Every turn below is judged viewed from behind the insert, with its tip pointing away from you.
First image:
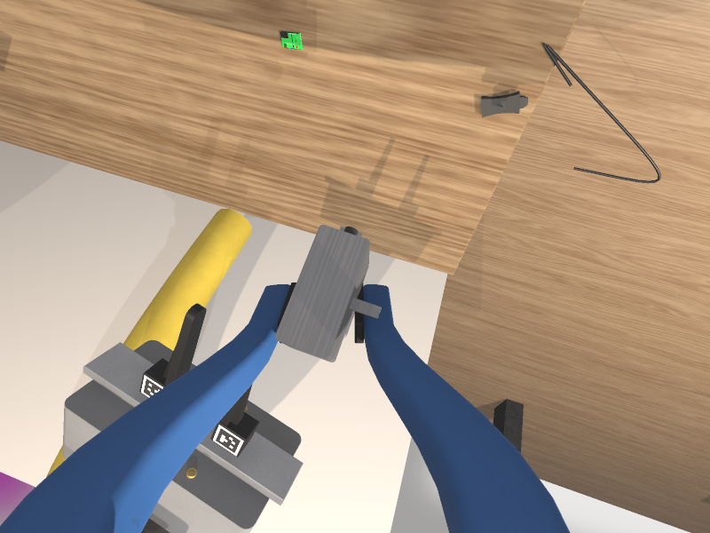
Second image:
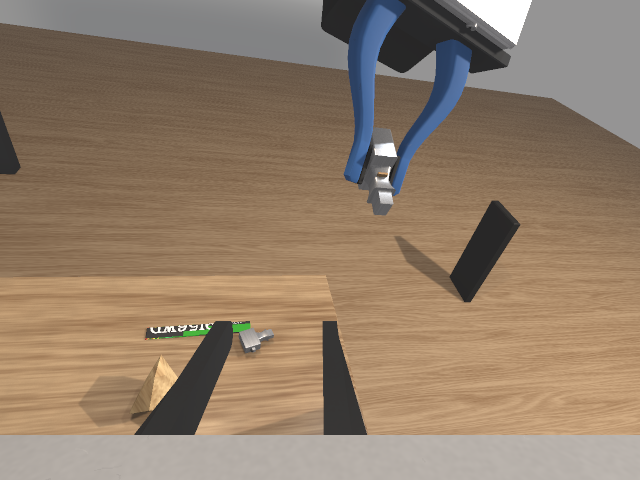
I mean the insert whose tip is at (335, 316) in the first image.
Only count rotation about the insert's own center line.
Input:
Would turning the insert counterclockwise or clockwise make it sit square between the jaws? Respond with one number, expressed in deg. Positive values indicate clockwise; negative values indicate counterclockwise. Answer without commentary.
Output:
-19
